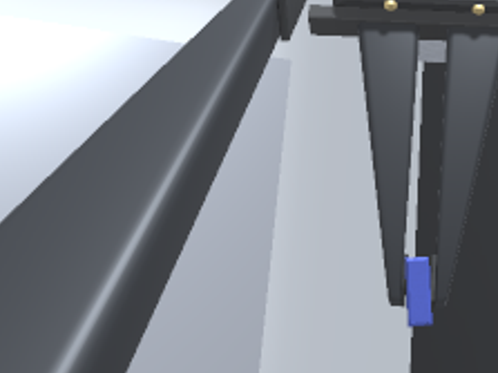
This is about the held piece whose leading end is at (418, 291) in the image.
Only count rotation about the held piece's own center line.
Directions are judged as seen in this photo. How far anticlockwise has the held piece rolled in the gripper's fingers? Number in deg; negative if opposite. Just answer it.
6

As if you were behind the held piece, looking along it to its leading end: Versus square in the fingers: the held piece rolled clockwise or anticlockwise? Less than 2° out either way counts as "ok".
clockwise

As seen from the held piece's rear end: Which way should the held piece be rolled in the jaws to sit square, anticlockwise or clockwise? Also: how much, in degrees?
anticlockwise, 6°
